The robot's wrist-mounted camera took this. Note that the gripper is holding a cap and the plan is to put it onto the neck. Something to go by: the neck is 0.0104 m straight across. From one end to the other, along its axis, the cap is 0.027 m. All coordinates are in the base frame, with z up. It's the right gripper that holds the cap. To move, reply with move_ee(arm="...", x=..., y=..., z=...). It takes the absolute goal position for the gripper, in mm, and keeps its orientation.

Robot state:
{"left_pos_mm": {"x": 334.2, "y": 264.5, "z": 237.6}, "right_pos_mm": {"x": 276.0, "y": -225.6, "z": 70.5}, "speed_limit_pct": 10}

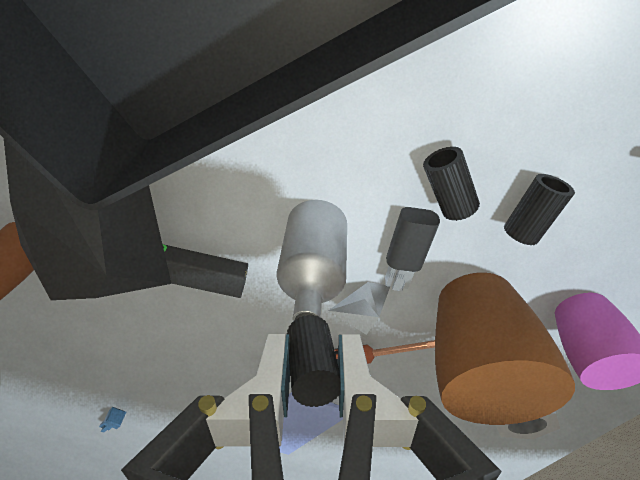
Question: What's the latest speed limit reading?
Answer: 10%
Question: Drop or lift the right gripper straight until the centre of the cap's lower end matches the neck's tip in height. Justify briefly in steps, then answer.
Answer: Now at {"x": 276.0, "y": -225.6, "z": 70.5}
Move by {"x": 0.0, "y": 0.0, "z": -4.0}
x: 276.0 + 0.0 = 276.0
y: -225.6 + 0.0 = -225.6
z: 70.5 - 4.0 = 66.5
So: move_ee(arm="right", x=276.0, y=-225.6, z=66.5)
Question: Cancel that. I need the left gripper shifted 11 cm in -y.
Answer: move_ee(arm="left", x=334.2, y=154.5, z=237.6)
